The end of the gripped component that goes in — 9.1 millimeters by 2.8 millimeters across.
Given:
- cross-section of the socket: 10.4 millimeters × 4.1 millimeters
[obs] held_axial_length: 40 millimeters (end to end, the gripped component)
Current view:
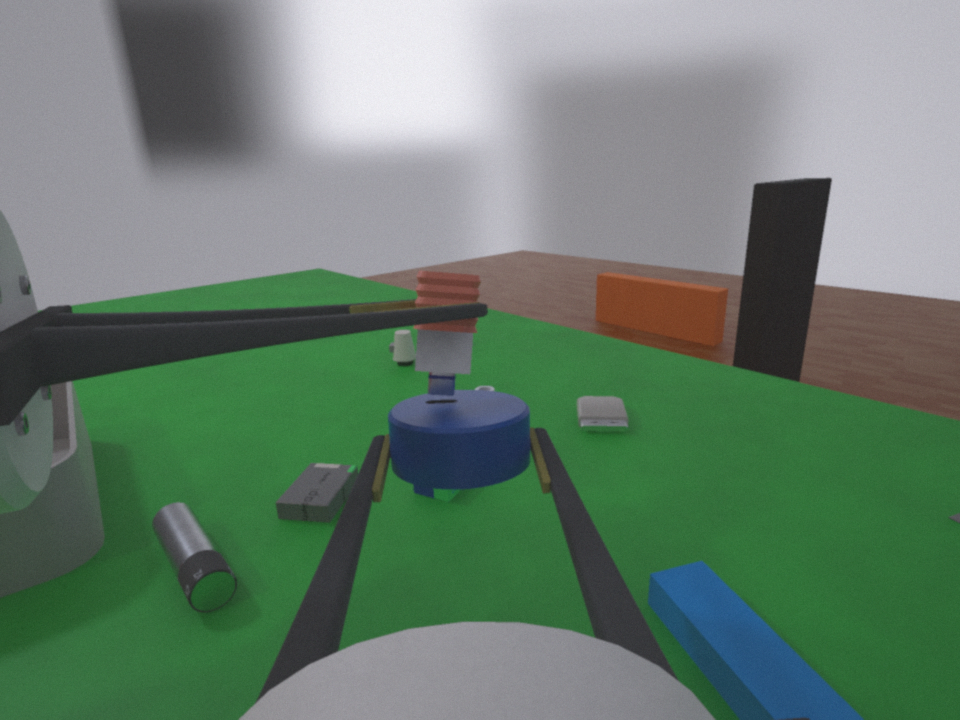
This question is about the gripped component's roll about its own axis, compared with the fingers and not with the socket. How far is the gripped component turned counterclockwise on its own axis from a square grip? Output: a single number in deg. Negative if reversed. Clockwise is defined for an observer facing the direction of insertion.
-26

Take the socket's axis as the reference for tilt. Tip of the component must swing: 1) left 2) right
2

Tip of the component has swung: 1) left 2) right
1

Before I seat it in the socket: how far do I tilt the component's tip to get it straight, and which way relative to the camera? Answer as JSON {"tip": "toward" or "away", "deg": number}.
{"tip": "away", "deg": 3}
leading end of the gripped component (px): [440, 394]
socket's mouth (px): [441, 401]
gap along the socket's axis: 2 mm
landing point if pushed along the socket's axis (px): [441, 401]
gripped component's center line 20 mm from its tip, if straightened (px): [437, 335]
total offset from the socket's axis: 0 mm
